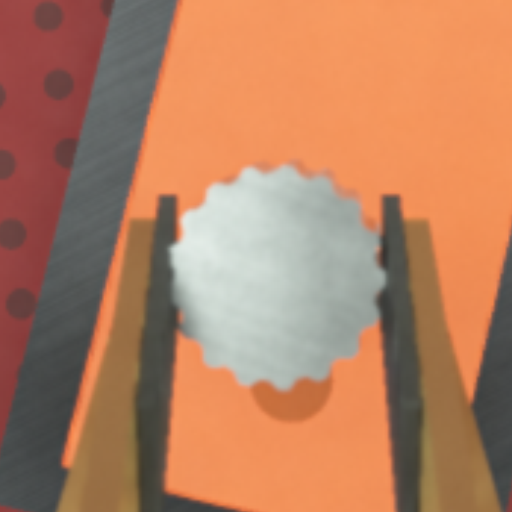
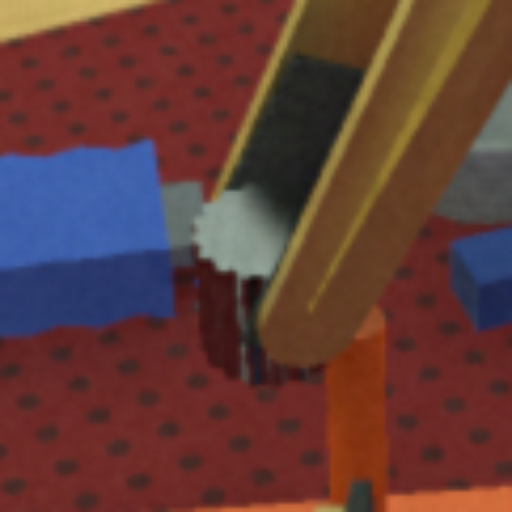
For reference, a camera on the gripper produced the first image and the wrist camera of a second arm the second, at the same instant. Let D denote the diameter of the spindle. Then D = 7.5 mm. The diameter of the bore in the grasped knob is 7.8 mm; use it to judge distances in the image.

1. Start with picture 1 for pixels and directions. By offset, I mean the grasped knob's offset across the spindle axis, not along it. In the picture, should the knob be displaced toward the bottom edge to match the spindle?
Yes
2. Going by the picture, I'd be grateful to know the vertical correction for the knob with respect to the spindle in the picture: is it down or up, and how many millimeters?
Down, 10.6 mm
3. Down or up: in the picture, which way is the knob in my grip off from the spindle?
up
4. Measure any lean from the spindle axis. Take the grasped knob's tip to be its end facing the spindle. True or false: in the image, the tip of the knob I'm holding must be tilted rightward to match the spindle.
False
